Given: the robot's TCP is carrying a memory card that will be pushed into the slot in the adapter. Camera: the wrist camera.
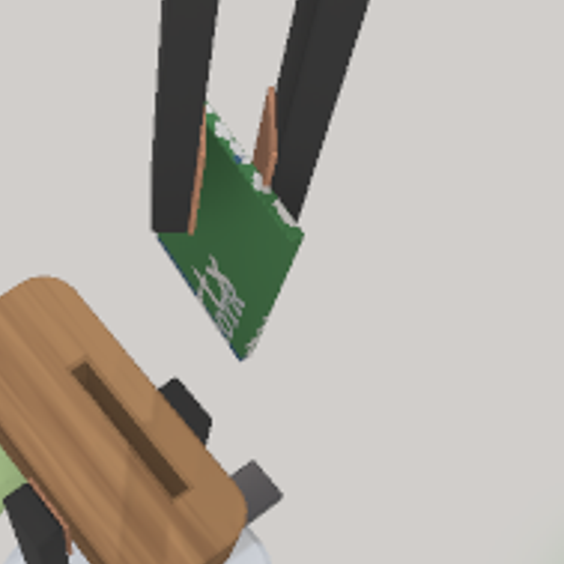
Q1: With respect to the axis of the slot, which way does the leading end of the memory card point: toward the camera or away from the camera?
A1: toward

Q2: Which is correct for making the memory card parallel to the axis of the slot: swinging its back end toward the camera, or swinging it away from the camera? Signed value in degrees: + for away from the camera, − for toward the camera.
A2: -4

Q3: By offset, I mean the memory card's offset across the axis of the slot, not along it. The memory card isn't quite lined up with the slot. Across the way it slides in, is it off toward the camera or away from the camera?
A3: away

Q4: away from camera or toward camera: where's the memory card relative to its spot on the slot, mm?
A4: away from camera, 22 mm

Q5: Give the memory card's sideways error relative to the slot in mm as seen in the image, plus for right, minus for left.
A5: +9 mm

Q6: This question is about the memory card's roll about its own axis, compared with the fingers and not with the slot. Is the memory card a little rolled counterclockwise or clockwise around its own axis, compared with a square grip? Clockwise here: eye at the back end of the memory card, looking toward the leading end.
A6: counterclockwise

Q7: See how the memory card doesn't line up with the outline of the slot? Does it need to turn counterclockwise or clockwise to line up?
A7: counterclockwise

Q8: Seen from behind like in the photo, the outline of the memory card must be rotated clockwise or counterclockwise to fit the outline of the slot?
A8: counterclockwise

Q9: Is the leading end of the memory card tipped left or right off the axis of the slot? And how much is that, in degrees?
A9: 4° left
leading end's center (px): (202, 296)
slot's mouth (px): (128, 426)
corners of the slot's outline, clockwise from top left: (70, 369), (85, 359), (188, 486), (173, 498)
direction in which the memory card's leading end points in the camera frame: [-0.06, 0.38, 0.92]
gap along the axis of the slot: 1 mm
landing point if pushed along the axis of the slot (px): (202, 299)
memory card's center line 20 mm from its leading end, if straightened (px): (214, 227)
